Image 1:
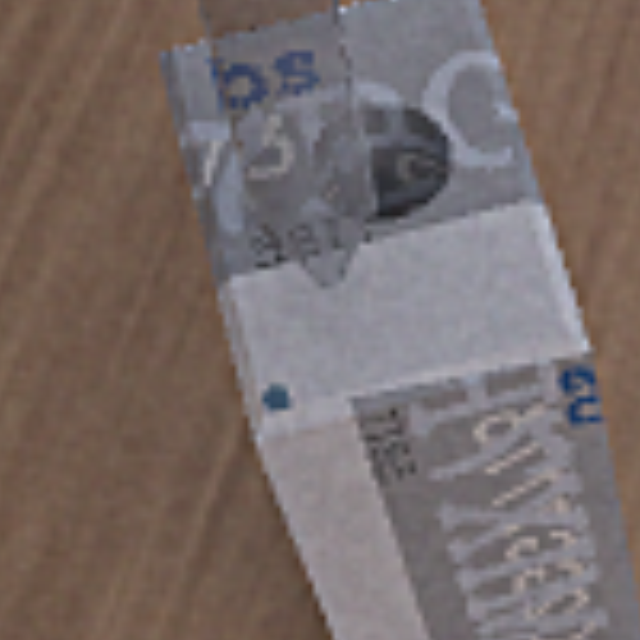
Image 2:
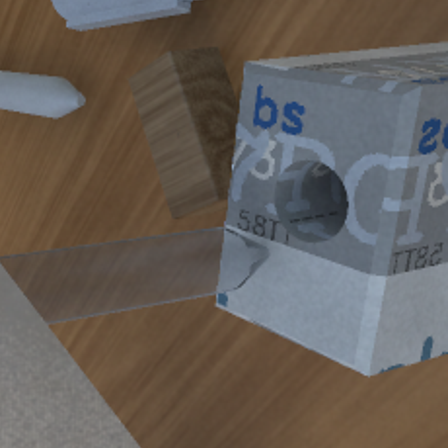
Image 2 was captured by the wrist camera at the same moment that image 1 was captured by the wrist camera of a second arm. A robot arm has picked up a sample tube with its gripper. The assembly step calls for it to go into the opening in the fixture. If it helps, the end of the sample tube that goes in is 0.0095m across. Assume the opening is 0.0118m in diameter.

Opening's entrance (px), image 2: [309, 201]
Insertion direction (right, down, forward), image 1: [0.01, 0.43, 0.90]
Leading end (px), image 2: [262, 253]
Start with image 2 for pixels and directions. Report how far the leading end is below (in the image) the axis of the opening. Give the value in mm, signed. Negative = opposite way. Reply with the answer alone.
+6
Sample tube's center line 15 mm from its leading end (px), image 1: [300, 144]
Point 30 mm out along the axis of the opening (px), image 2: [139, 232]
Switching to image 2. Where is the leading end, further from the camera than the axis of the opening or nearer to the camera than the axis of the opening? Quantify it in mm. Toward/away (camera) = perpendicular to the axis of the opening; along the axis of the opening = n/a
10 mm further
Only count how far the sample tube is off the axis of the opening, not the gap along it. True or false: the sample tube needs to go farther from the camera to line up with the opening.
False
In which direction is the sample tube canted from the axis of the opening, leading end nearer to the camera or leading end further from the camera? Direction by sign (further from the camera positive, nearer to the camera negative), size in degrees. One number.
+4.9
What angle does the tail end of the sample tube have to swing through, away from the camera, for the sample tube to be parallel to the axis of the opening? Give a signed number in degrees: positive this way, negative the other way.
+4.9
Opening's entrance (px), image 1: [379, 162]
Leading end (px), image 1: [329, 274]
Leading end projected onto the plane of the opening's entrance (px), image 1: [330, 276]
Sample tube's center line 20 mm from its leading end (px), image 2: [165, 268]
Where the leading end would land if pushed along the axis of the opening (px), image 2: [263, 253]
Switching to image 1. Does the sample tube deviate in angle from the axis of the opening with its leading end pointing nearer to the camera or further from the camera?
Nearer
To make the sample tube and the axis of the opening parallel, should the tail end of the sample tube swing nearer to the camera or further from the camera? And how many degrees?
3.8 deg nearer
